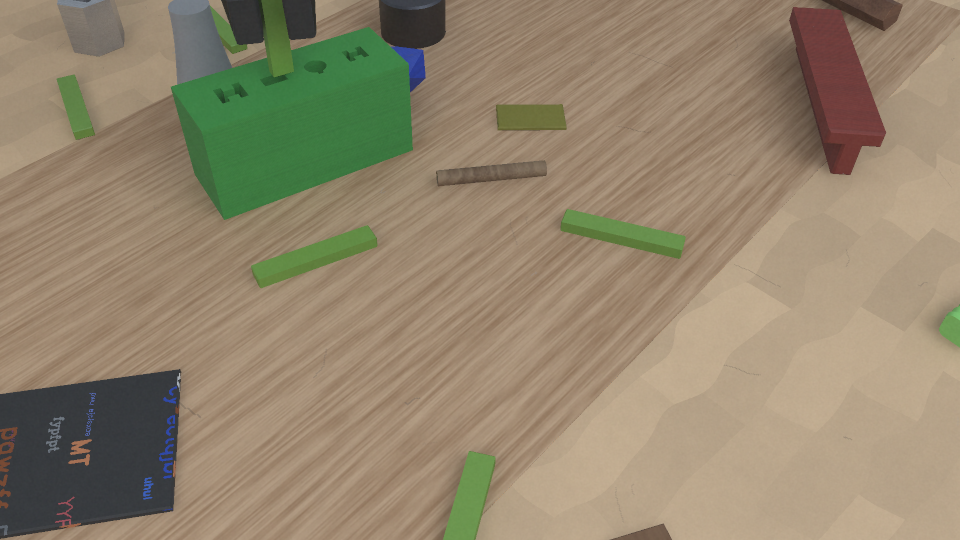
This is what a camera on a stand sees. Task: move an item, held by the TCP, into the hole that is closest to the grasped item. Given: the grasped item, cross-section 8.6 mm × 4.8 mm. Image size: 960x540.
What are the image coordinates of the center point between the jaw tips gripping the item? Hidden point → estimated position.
(275, 24)
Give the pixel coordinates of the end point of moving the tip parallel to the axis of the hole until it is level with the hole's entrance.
(282, 76)
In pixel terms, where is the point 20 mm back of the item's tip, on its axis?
(275, 27)
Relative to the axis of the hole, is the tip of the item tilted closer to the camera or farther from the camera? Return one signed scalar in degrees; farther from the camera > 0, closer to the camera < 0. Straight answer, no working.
2
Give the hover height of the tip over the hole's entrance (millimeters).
2.1
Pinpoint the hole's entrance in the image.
(273, 79)
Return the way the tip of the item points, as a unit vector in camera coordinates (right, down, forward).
[-0.03, 0.69, 0.73]
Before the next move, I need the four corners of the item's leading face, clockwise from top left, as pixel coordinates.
(270, 72), (288, 67), (292, 72), (274, 77)
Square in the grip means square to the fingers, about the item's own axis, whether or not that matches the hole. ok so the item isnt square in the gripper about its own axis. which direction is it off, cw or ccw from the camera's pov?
ccw
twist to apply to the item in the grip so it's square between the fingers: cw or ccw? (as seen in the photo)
cw
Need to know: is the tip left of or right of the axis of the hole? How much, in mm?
3.5 mm right
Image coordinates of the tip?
(281, 72)
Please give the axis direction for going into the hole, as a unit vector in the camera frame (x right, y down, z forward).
[-0.01, 0.71, 0.71]
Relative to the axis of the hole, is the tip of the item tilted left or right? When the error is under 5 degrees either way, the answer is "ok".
ok
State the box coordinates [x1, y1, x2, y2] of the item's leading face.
[270, 67, 292, 77]
